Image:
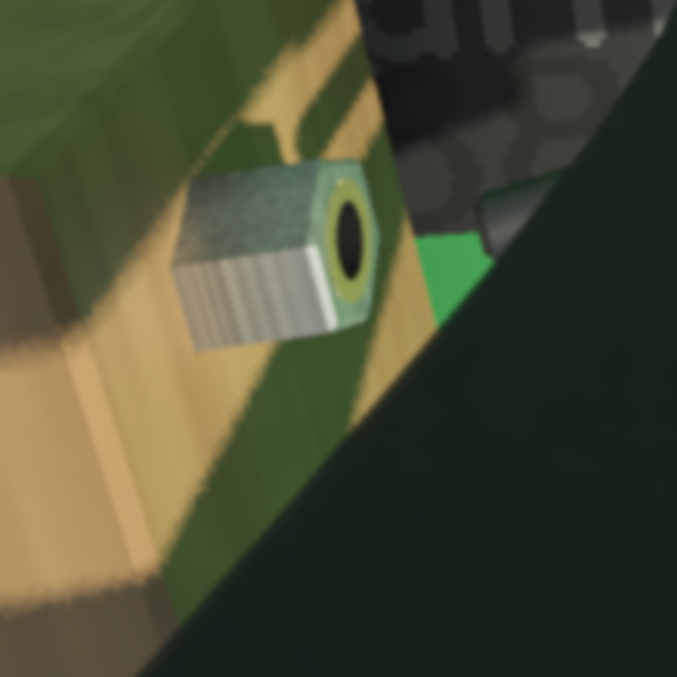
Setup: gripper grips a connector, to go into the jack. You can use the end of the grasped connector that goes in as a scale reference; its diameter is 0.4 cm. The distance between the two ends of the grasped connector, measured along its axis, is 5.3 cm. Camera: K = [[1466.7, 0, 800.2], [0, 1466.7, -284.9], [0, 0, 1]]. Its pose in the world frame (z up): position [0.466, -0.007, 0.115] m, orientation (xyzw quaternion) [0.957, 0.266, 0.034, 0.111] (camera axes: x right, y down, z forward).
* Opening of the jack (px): (349, 240)
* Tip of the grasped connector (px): (478, 230)
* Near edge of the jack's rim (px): (334, 242)
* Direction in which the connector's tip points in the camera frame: [-0.94, 0.24, -0.24]
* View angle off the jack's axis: 69 deg
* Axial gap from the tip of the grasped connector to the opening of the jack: 8 mm
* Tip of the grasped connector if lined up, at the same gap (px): (475, 220)
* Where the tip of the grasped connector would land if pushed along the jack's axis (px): (352, 250)
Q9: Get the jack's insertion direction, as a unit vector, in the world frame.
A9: [-0.76, -0.65, 0.00]
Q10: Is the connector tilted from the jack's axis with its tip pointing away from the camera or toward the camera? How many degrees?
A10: 14 deg toward
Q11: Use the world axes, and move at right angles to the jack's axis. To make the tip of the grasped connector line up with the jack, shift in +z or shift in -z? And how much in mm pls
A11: 0 mm
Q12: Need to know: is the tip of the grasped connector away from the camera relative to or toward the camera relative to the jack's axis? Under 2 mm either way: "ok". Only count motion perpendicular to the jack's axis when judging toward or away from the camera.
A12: ok
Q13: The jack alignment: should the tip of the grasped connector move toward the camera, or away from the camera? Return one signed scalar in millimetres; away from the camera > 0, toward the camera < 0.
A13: 0
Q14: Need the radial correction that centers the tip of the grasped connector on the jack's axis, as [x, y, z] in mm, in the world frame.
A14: [-0.4, 0.5, 0.0]
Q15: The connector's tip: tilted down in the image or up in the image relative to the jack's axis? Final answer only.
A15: Down
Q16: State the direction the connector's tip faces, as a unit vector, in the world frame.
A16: [-0.72, -0.64, 0.28]
